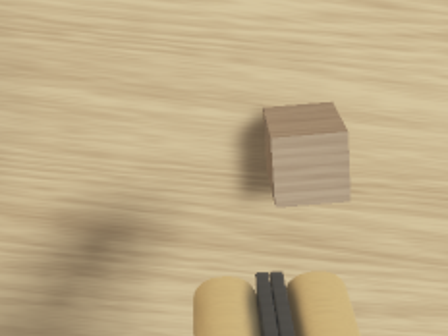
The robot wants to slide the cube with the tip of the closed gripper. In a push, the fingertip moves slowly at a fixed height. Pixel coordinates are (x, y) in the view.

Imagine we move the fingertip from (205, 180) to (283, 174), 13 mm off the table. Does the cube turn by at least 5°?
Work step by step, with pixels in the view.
In the view, it goes mostly right.
The center of mass is at (305, 152). Projected to the push's height, it's at (306, 157).
The push's line passes below the center of mass.
Pushing right, below the center of mass, turns it counterclockwise.
Answer: Yes.
